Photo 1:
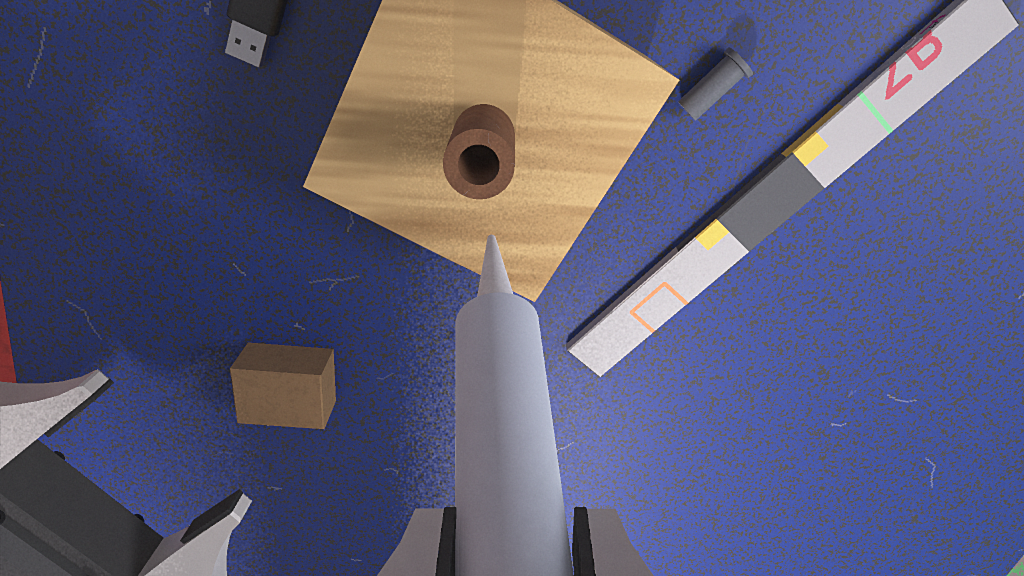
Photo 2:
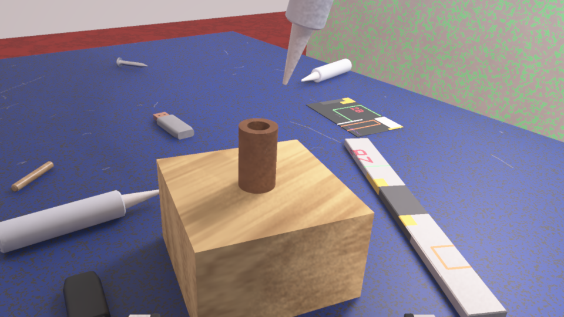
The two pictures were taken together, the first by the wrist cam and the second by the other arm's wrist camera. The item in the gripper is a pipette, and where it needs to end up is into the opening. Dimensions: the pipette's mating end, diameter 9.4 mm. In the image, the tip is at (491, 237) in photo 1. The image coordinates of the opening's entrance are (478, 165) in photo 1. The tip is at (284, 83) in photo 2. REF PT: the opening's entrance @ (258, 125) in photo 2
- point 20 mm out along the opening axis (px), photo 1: (474, 190)
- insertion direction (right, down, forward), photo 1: [0.00, -0.46, 0.89]
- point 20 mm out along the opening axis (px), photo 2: (259, 84)
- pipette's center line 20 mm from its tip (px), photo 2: (298, 40)
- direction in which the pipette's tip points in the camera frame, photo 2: [-0.28, 0.81, 0.52]
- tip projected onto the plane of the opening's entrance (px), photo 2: (282, 129)
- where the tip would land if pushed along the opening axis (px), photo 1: (494, 205)
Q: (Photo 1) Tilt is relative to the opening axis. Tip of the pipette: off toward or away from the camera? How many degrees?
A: Toward, 13.3°
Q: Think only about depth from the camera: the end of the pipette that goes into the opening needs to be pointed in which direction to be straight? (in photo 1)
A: Away from the camera
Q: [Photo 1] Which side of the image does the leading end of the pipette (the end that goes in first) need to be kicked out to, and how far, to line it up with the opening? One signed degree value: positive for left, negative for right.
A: -5.8°
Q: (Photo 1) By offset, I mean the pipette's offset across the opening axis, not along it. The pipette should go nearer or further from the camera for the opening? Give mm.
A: Nearer, 10 mm.
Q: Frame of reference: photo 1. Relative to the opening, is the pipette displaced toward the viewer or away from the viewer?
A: Away from the viewer
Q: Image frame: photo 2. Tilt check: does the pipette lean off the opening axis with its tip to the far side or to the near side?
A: far side
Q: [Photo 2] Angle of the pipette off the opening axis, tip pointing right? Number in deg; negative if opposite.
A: -13.5
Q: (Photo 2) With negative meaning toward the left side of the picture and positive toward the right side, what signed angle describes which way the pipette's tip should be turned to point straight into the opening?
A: +13.5°
